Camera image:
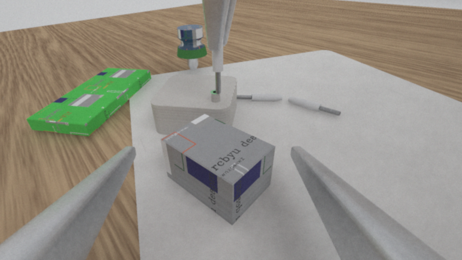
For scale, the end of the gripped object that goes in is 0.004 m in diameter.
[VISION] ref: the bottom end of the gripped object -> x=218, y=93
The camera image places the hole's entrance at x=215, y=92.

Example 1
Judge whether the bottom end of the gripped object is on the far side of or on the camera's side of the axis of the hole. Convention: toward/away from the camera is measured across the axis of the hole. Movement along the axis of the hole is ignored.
camera's side
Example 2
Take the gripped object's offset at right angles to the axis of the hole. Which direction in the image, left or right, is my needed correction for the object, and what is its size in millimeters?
Left, 2.1 mm
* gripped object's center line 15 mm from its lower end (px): x=217, y=74
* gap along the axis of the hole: 0.0002 m
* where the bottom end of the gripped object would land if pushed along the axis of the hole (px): x=218, y=93
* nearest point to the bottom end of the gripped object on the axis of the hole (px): x=215, y=91
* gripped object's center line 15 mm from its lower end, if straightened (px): x=217, y=74
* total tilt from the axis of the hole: 1°
